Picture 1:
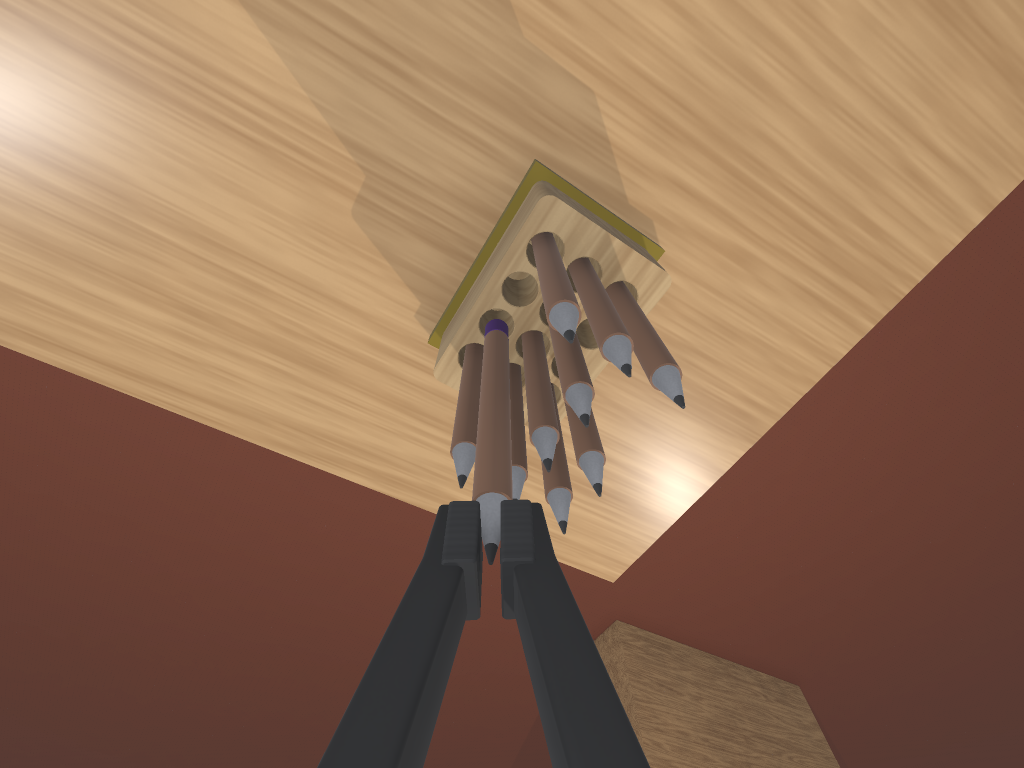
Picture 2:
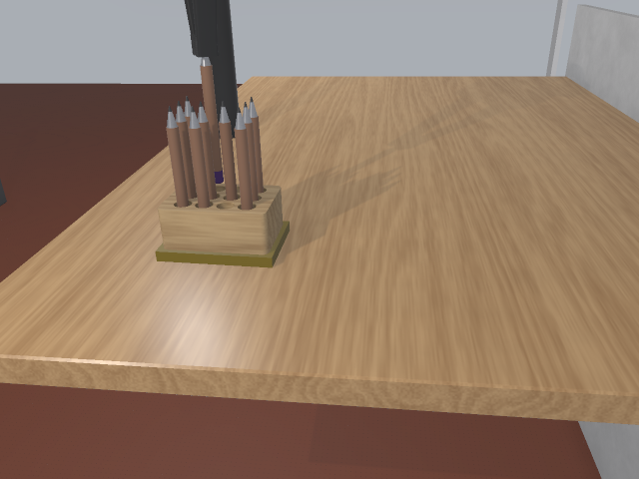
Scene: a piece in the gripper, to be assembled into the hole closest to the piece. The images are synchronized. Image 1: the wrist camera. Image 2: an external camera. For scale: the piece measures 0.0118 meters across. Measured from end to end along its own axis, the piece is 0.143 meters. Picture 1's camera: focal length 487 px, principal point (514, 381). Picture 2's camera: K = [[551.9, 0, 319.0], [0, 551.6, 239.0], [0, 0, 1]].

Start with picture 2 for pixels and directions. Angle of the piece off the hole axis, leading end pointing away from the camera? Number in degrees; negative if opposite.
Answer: 0
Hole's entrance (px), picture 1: (496, 325)
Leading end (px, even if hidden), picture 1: (496, 329)
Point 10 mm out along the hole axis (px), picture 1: (496, 333)
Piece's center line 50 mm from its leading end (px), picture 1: (495, 378)
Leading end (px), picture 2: (218, 182)
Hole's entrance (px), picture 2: (217, 188)
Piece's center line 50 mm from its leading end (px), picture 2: (213, 137)
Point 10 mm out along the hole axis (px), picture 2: (217, 180)
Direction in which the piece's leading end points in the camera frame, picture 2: [0.02, 0.90, 0.45]
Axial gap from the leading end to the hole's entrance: 7.2 mm
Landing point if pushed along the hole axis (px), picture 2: (219, 188)
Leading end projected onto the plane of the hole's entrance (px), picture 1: (496, 323)
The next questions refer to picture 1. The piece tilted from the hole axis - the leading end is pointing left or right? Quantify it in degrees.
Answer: 0°
